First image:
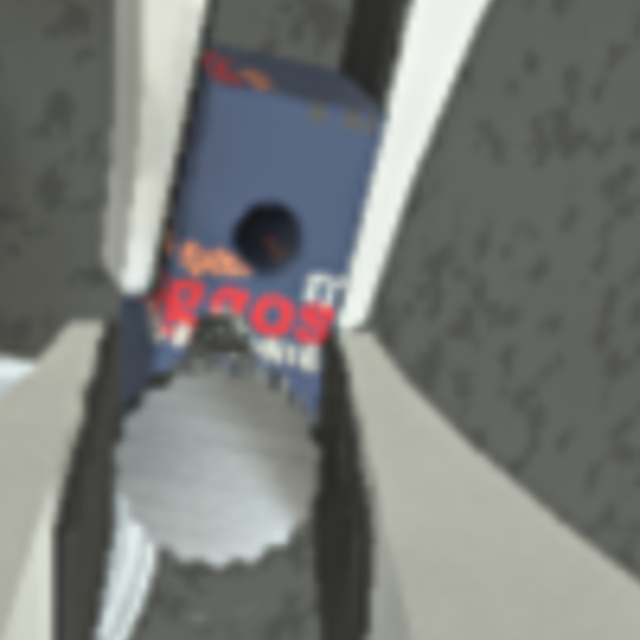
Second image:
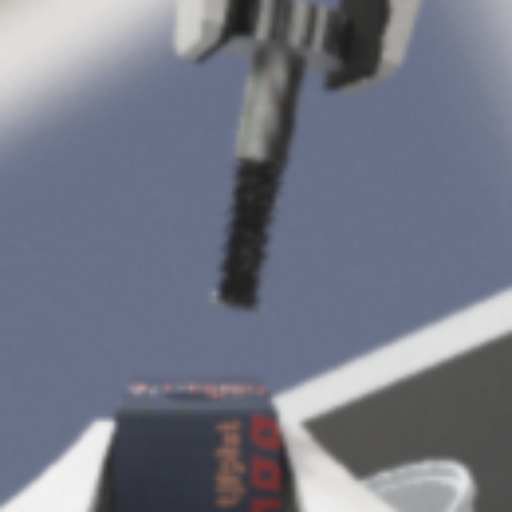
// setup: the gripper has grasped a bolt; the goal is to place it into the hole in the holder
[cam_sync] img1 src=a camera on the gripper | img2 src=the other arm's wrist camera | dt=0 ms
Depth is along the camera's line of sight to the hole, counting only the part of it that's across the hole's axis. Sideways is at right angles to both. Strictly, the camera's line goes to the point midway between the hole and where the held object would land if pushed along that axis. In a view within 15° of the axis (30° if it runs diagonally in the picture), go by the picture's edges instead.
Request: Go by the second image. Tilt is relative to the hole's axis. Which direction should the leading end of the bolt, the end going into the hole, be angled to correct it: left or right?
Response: right
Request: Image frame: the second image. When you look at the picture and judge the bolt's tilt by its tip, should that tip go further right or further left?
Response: The tip should go further right.
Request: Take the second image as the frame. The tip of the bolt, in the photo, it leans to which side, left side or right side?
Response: left
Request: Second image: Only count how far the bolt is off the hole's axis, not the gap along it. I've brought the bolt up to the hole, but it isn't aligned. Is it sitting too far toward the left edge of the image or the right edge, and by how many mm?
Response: The right edge, 3.9 mm
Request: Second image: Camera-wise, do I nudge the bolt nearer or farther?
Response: nearer
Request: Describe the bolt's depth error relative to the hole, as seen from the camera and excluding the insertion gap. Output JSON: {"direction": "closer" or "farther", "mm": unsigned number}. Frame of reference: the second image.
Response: {"direction": "farther", "mm": 7.5}
